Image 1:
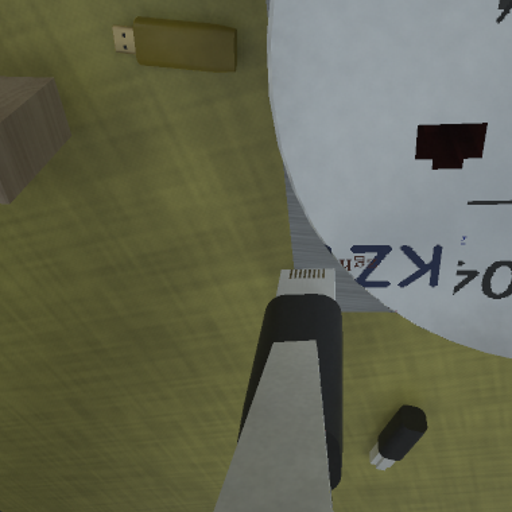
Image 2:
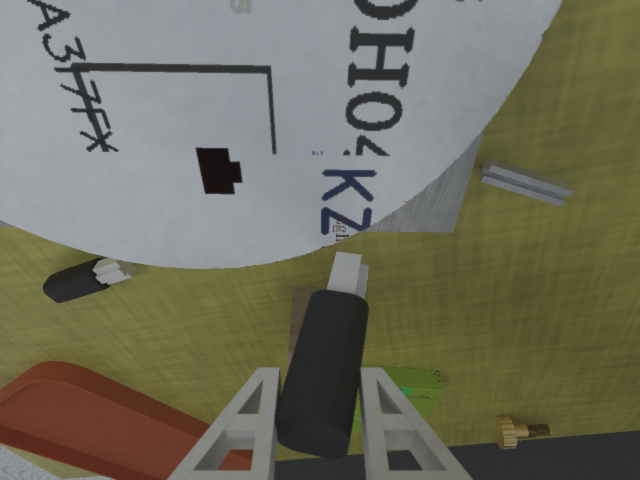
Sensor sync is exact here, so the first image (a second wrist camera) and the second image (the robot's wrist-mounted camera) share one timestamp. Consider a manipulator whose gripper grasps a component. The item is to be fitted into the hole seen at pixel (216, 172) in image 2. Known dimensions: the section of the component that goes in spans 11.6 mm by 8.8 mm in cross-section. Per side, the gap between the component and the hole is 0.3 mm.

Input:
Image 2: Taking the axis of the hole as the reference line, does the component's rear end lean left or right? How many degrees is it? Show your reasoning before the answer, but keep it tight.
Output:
Tip at (348, 268)
30 mm back along its center line: (327, 363)
If it were straight, that would be at (355, 367)
The difference has a component of 27.9 px left
At about 4.62 px/mm, that's 27.9 / 4.62 = 6.0 mm
Its rear end leans asin(6.0 / 30) = 12° that way, so its tip points right
Final answer: left, 12°
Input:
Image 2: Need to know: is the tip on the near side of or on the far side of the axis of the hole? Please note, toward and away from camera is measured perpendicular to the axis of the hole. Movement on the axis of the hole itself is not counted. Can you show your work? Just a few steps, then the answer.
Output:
Image 2: tip at (348, 268), hole at (216, 172)
Image 1: tip at (308, 281), hole at (450, 141)
Let g be the gap along the axis, d the offset away from image 2's camera, and s the offset to the right in image 2
s ≈ 35.2 mm
In image 2 it looks 10.4 mm out along the axis: 0.55 g + 0.78 d - 0.28 s = 10.4
In image 1 it looks 18.2 mm out along the axis: 0.51 g - 0.42 d + 0.75 s = 18.2
Solving: g = 3.4 mm, d = 23.6 mm
Final answer: far side
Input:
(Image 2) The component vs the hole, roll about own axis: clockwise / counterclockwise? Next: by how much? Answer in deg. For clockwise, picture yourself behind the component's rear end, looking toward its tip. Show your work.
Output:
Across its tip, its midline runs from (332, 266) to (364, 270)
Matched to the hole, that would run from (332, 265) to (364, 270)
So it's rolled about 1° counterclockwise
Final answer: counterclockwise, 1°
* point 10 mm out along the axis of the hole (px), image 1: (460, 170)
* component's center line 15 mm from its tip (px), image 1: (304, 323)
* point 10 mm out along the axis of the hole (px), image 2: (206, 196)
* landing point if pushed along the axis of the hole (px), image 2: (347, 260)
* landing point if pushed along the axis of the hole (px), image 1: (309, 271)
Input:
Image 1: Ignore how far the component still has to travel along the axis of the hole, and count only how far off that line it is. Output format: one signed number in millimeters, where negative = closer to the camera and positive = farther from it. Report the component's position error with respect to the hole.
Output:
29.8
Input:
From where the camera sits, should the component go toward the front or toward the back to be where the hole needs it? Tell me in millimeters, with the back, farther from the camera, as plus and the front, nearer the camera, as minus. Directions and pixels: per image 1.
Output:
-29.8 mm
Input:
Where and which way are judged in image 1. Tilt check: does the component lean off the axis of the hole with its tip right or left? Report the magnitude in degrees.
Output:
left, 1°
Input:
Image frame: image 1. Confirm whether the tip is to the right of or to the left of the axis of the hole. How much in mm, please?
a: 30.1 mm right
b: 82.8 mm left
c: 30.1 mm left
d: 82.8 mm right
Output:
c
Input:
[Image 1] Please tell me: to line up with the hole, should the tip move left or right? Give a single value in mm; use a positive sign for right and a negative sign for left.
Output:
30.1
